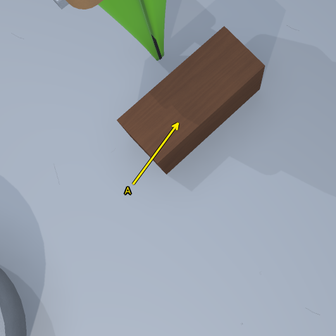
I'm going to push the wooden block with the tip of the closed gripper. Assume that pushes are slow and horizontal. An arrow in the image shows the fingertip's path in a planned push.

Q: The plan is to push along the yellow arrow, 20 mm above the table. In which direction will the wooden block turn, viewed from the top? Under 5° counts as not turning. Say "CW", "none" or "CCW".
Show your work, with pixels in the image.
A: The push goes from (133, 183) to (177, 123).
In the image, it goes mostly up.
The center of mass is at (194, 103).
The push's line passes through the center of mass.
Pushing up, through the center of mass, slides it with almost no turn.
Answer: none
